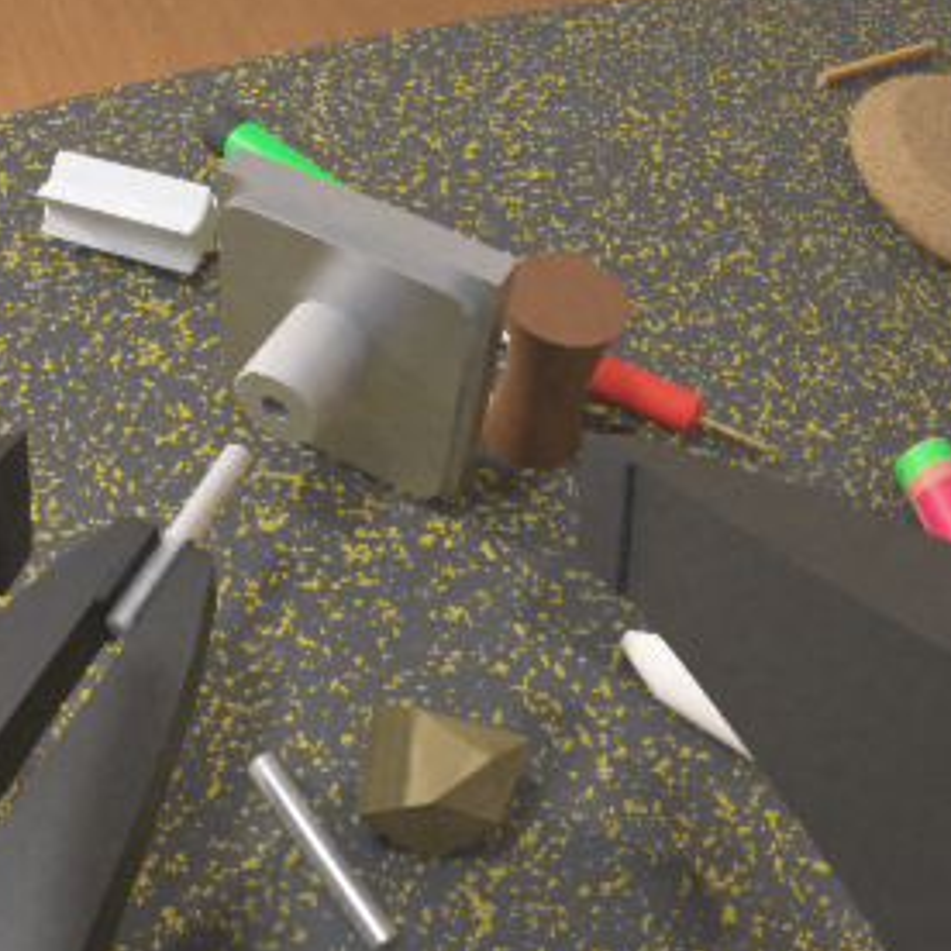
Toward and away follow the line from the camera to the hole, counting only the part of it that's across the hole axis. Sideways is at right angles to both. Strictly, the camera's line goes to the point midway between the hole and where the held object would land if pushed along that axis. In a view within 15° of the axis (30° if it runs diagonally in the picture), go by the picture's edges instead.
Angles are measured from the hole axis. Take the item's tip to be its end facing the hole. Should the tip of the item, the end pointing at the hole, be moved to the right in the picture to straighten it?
Yes

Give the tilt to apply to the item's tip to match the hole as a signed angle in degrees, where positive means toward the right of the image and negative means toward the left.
+3°

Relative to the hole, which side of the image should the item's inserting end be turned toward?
Right
